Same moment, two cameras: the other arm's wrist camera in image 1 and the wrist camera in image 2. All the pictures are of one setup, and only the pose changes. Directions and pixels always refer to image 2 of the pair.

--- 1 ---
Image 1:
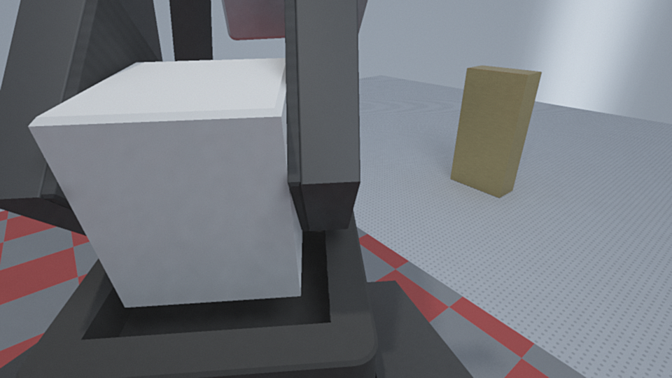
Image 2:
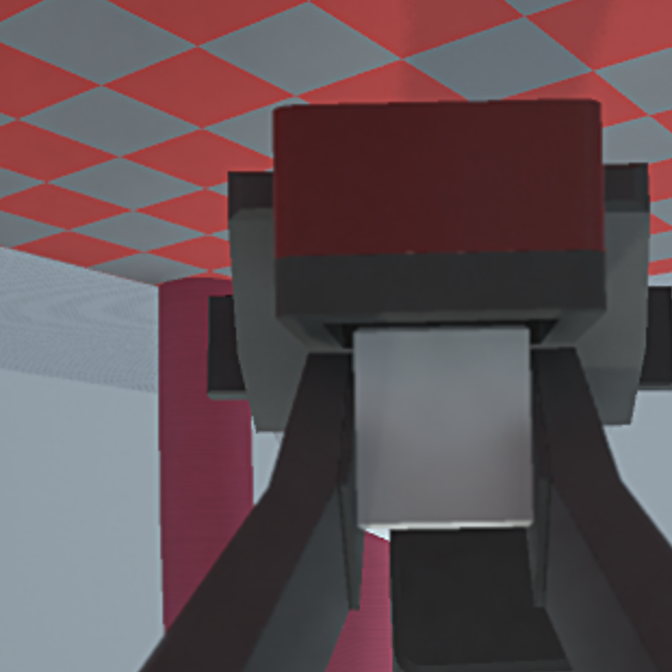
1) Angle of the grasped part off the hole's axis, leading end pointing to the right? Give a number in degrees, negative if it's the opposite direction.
0.0
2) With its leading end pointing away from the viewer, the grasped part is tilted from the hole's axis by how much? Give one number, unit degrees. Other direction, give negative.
0.0
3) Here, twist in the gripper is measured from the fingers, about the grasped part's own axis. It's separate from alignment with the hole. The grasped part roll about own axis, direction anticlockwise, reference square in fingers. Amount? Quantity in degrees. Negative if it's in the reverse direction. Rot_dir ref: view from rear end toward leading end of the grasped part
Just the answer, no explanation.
0.0
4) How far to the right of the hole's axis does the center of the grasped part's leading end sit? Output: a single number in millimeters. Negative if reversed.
0.0
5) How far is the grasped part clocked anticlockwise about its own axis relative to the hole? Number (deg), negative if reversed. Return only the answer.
0.0
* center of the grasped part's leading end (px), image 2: (441, 336)

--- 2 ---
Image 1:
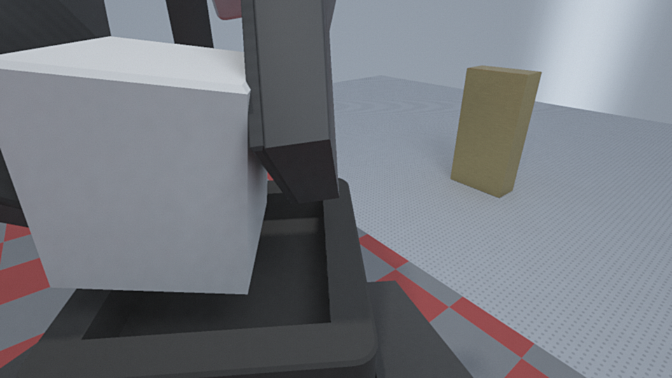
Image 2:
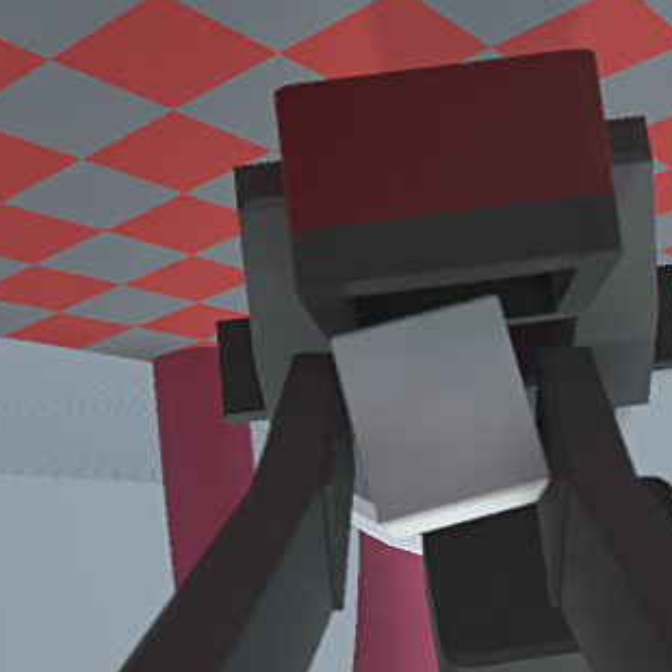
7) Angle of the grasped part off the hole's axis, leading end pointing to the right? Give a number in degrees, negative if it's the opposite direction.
-8.2
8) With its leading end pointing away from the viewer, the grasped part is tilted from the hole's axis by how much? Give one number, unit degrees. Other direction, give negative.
4.2
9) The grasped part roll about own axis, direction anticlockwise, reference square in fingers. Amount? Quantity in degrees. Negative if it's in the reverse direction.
0.9
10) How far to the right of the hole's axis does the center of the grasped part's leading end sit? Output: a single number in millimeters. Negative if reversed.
-5.9
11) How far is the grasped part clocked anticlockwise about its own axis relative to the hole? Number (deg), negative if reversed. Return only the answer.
0.0
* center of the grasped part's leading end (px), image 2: (416, 335)

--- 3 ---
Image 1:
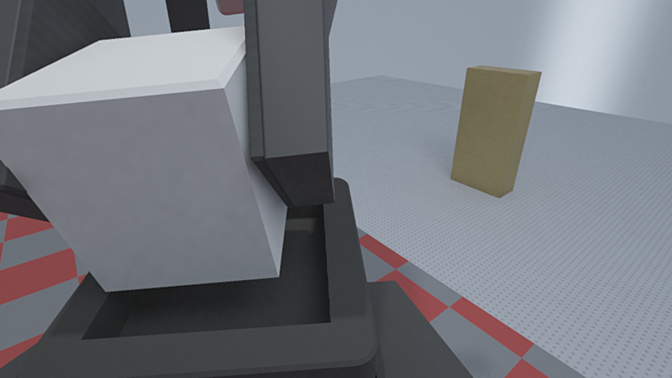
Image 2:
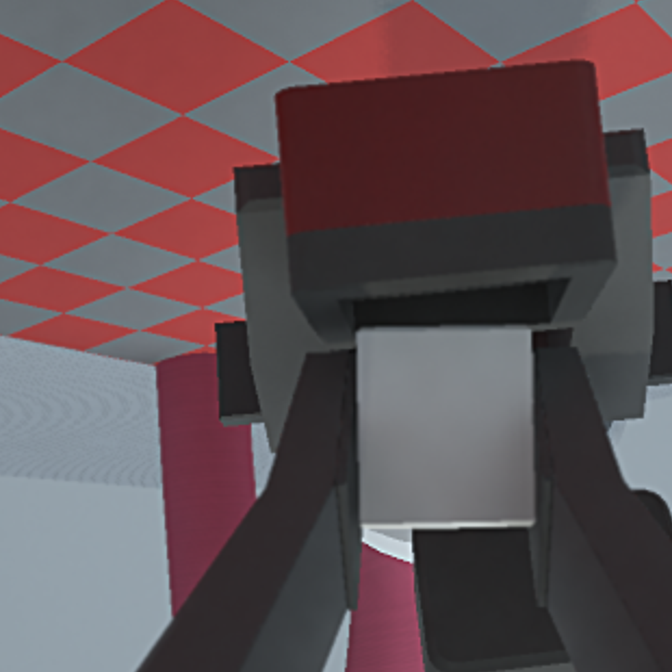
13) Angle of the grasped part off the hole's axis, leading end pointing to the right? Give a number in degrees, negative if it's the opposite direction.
4.3
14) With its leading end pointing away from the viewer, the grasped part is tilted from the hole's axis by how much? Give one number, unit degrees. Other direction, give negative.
-3.8
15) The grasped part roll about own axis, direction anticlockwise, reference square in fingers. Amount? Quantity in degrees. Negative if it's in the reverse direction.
-2.0
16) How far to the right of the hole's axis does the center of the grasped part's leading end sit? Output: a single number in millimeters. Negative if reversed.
-1.9
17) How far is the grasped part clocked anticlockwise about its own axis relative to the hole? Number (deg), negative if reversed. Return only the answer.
-2.0
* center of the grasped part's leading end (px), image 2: (441, 336)
